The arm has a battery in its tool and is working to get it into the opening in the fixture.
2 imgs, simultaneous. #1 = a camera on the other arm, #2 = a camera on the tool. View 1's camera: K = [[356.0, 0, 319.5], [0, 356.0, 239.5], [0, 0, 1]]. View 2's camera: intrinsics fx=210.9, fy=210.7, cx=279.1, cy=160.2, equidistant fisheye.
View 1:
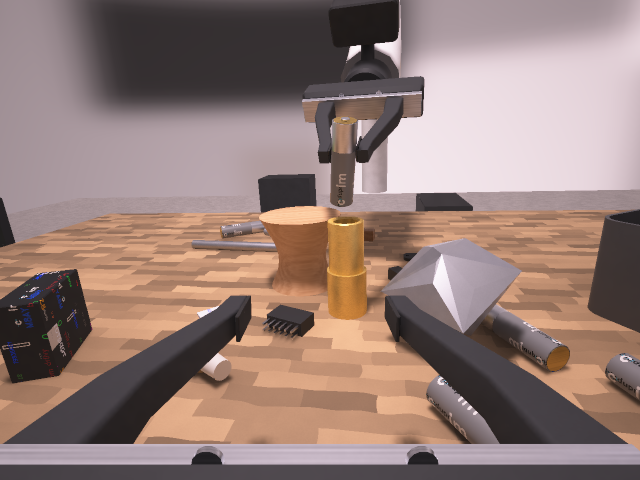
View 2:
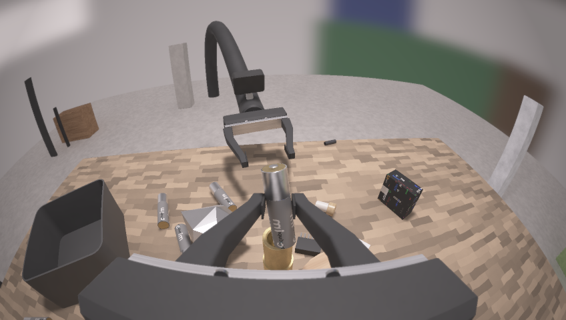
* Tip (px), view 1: x=341, y=201
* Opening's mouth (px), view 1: x=345, y=220
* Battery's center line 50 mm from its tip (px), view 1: x=344, y=140
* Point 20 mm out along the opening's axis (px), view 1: x=345, y=194
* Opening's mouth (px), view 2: x=277, y=237
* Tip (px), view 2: x=284, y=241
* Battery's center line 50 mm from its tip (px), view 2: x=276, y=187
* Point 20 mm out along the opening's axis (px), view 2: x=277, y=223
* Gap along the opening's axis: 12.0 mm
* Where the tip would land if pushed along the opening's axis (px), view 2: x=284, y=249
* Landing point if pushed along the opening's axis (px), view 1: x=341, y=216
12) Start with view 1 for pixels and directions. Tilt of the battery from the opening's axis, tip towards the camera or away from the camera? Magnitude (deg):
Away, 18 deg
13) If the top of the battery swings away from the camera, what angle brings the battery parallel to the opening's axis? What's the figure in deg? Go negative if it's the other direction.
18
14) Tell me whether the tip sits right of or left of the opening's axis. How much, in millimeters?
Left, 3.0 mm
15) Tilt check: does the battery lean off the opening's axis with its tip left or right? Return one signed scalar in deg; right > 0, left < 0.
-4
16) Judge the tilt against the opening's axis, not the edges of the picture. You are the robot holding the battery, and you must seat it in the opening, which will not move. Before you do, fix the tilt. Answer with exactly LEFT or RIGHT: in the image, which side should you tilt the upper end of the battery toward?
LEFT
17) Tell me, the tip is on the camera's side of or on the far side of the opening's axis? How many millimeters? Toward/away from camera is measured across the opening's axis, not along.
Far side, 14.2 mm
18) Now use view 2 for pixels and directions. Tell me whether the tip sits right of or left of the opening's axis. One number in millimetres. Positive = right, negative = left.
6.0
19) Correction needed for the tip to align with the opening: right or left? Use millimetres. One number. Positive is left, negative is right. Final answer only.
6.0
